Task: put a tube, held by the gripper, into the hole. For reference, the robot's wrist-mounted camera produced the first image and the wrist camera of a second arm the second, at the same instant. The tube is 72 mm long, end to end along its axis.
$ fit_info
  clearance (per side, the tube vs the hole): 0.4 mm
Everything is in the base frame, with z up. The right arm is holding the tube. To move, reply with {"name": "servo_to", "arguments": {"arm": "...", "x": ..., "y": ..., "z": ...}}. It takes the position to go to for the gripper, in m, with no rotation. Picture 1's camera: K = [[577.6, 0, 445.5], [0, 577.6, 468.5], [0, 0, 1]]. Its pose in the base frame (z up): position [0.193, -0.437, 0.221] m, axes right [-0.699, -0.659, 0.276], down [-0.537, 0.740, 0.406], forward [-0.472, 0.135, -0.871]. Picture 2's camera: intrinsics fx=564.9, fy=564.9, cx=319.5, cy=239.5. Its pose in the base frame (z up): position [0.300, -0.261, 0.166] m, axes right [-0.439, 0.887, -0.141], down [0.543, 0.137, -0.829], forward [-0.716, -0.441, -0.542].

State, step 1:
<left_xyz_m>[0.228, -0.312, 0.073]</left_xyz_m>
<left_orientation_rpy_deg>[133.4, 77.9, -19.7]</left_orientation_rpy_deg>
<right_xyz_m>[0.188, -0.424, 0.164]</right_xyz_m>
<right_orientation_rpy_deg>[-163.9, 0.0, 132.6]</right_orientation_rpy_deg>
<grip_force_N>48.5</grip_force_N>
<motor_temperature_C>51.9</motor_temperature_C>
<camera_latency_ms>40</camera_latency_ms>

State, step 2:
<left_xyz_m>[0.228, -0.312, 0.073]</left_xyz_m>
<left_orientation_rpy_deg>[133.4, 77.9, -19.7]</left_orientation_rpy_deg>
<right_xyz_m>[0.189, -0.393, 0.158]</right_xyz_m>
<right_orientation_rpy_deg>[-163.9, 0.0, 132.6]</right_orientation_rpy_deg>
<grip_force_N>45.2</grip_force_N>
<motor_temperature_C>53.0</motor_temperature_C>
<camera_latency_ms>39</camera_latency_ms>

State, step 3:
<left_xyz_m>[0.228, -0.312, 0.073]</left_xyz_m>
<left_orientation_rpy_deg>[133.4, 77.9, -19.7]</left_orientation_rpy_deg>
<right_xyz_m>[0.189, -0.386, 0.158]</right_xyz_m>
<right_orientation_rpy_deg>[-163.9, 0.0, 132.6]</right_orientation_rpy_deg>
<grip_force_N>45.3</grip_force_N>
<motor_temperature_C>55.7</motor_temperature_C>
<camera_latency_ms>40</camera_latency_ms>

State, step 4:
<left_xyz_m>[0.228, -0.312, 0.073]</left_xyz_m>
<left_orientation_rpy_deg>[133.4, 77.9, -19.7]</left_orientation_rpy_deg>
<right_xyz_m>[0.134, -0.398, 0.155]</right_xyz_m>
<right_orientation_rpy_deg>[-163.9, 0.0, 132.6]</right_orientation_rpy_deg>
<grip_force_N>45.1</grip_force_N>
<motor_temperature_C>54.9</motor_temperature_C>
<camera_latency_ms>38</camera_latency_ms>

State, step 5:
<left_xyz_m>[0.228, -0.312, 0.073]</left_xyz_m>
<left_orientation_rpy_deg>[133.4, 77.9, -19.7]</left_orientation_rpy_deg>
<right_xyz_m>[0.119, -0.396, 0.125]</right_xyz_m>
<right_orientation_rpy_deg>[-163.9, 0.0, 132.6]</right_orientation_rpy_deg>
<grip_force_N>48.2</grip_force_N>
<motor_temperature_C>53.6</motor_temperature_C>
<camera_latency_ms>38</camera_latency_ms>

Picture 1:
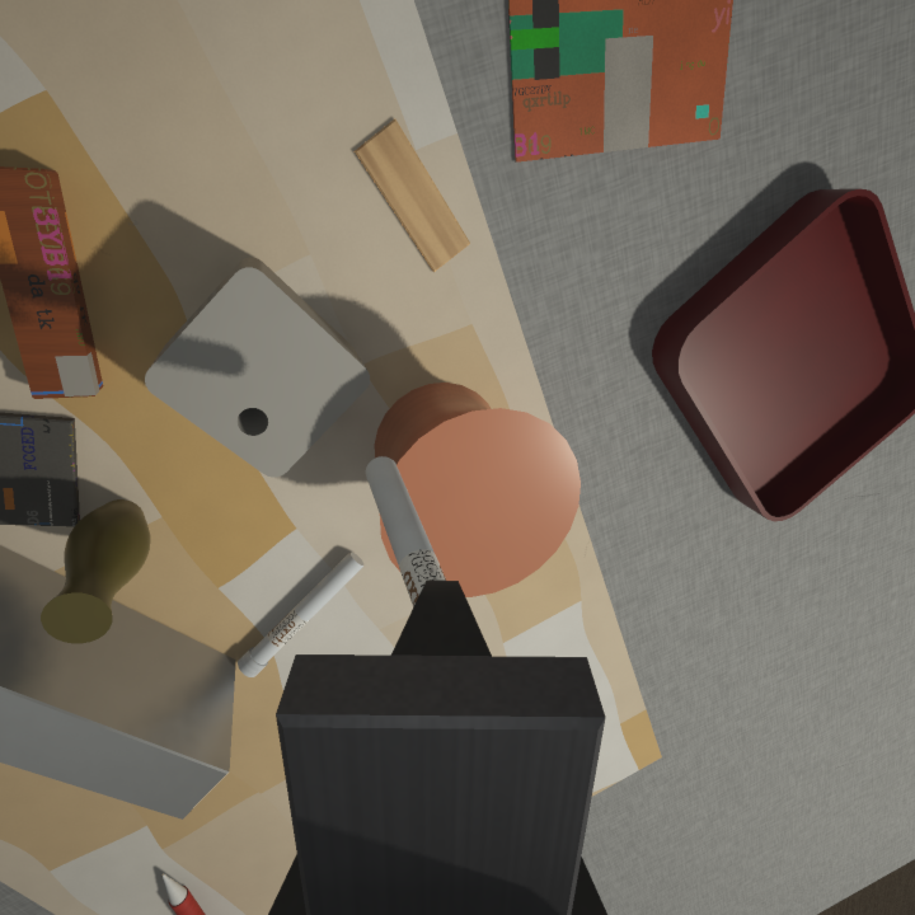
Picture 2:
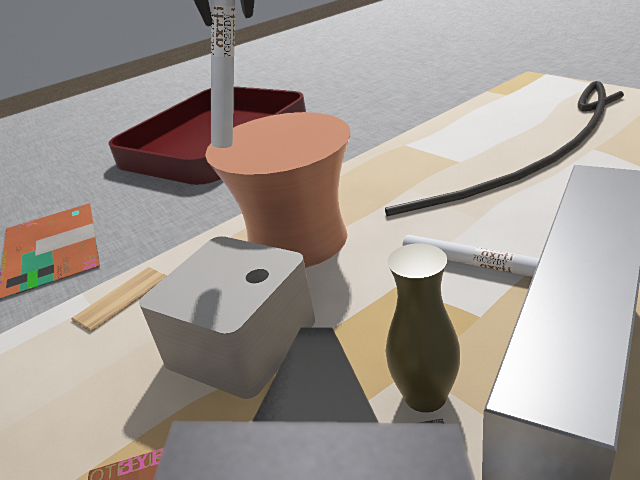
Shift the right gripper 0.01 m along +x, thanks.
{"name": "servo_to", "arguments": {"arm": "right", "x": 0.129, "y": -0.396, "z": 0.125}}
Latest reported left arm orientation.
[133.4, 77.9, -19.7]
